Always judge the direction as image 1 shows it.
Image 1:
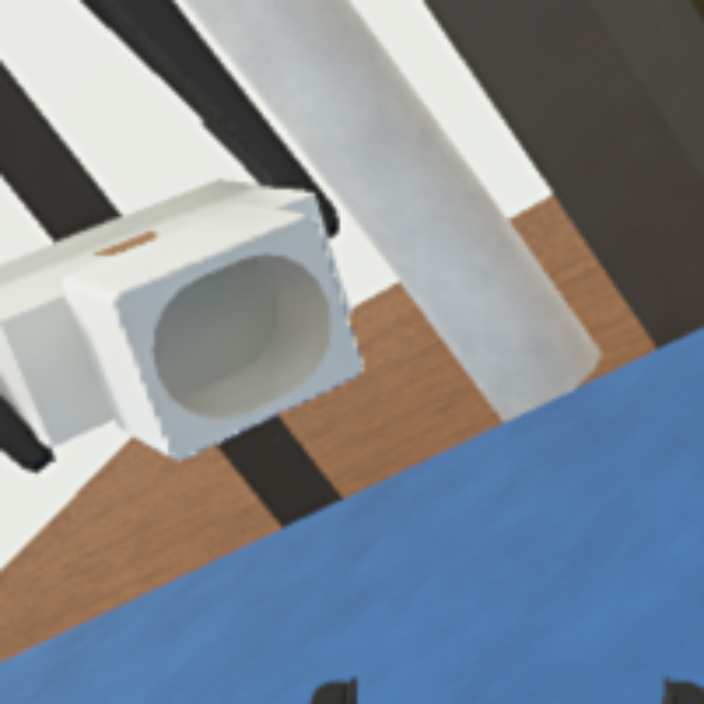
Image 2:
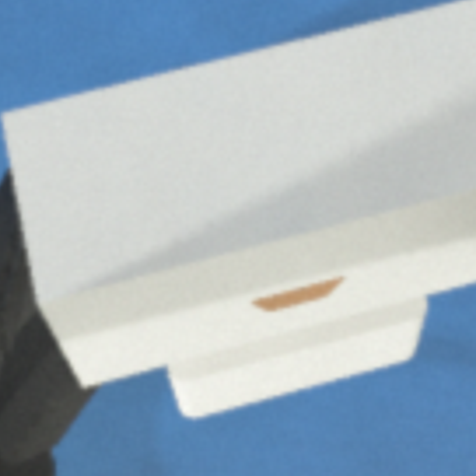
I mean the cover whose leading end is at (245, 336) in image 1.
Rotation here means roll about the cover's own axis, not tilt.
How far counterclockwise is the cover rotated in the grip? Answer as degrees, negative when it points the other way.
-15
